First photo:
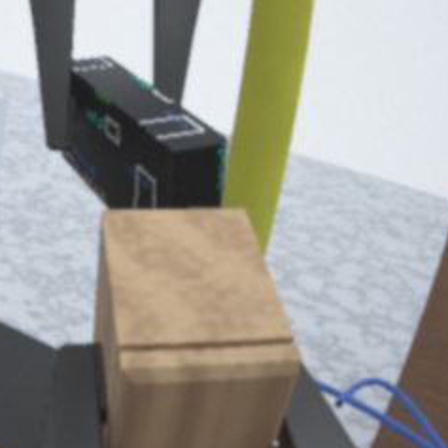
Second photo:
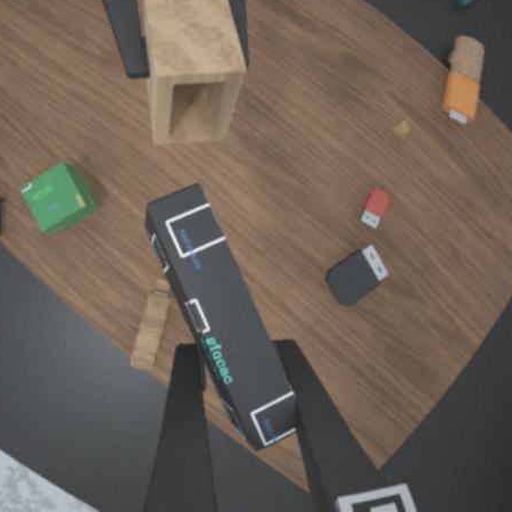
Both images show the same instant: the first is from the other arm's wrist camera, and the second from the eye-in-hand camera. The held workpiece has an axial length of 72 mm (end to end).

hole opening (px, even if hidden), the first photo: (162, 297)
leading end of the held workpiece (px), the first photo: (195, 206)
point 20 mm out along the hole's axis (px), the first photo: (149, 236)
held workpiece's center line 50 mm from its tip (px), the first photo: (110, 130)
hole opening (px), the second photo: (195, 112)
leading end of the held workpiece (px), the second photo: (168, 206)
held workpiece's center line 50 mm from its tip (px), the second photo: (238, 363)
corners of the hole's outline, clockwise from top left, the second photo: (172, 84), (227, 81), (213, 134), (168, 138)
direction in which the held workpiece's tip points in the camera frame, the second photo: [-0.40, -0.90, 0.16]
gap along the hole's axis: 3.1 cm
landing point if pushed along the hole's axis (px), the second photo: (156, 115)
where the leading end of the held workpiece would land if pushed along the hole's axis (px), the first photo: (223, 296)
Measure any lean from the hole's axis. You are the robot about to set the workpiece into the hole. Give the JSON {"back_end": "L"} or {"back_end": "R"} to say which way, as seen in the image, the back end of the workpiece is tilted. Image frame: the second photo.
{"back_end": "R"}
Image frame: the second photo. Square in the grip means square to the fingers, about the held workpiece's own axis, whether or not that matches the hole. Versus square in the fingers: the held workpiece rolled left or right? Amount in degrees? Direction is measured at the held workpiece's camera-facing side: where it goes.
right, 2°
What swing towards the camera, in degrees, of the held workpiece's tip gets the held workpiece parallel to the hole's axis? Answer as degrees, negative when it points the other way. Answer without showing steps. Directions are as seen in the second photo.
-10
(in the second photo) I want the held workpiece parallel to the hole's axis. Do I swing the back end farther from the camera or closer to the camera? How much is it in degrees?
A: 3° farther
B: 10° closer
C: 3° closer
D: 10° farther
B
